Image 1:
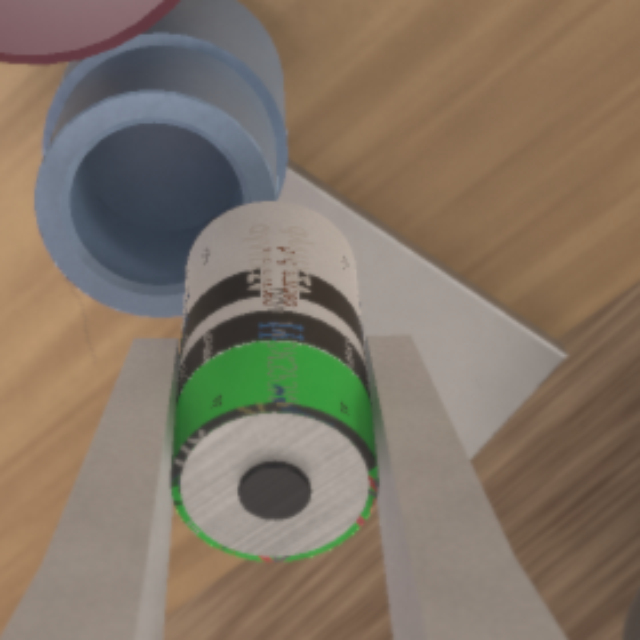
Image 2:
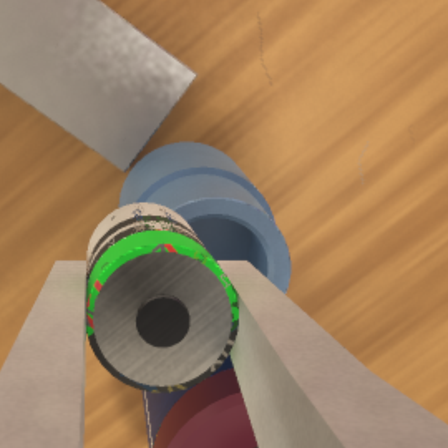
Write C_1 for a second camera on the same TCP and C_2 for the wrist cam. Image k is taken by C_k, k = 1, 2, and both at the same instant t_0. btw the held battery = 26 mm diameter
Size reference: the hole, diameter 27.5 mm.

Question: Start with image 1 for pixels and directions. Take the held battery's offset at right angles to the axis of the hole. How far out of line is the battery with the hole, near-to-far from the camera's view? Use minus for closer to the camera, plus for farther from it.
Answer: +5 mm
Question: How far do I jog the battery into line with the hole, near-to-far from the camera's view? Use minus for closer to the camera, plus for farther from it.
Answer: -5 mm
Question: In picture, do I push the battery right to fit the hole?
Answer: No
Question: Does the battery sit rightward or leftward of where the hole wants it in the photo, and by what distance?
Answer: Rightward, 18 mm
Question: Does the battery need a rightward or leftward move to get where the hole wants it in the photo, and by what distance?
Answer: Leftward, 18 mm
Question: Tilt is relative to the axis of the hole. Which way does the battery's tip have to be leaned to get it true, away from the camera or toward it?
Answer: Away
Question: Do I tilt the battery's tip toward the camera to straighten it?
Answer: No.
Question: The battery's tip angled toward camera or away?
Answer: toward
